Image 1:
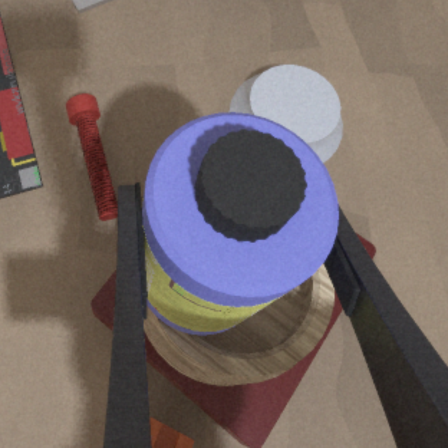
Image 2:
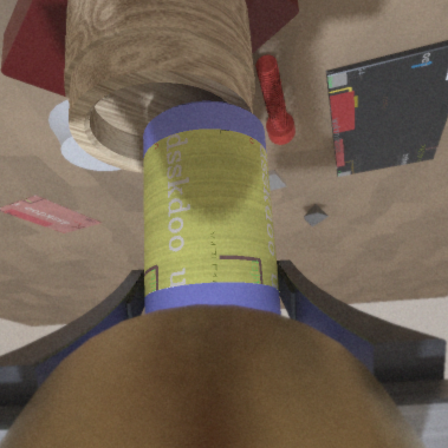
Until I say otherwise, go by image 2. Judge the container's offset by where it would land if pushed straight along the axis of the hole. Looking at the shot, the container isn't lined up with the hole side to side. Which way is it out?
Right
